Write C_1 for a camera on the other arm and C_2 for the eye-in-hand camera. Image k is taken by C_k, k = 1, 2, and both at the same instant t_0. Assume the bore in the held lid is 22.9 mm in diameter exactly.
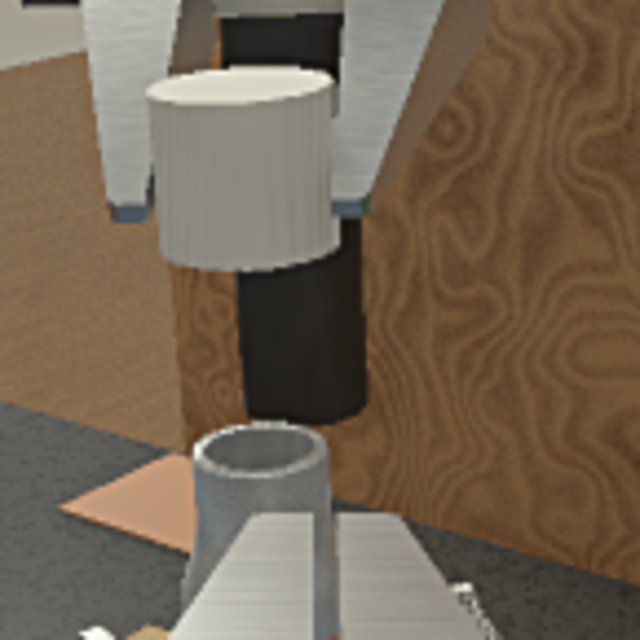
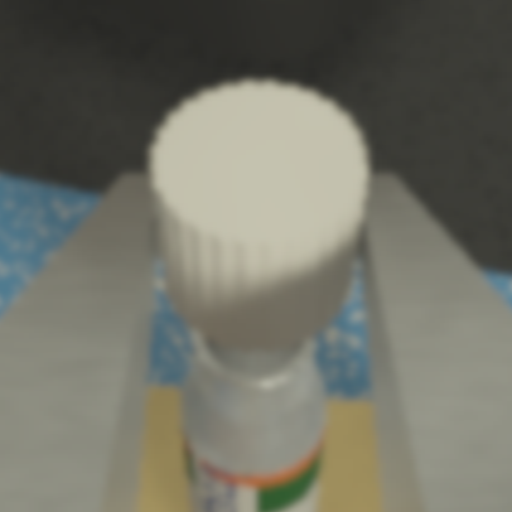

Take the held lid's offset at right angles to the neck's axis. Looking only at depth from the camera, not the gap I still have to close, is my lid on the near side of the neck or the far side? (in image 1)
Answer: It's on the far side.
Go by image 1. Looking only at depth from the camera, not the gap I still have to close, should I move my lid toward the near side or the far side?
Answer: Toward the near side.
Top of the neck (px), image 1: (259, 447)
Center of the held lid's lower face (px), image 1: (250, 244)
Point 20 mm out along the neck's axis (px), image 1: (251, 328)
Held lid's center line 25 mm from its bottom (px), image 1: (239, 86)
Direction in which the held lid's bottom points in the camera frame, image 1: [0.05, 0.93, 0.36]
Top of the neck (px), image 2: (253, 331)
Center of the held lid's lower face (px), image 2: (258, 271)
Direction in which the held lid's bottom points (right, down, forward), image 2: [0.00, 0.70, 0.71]
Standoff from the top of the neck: 30.9 mm
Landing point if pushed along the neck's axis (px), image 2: (257, 377)
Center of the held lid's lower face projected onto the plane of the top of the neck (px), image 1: (262, 425)
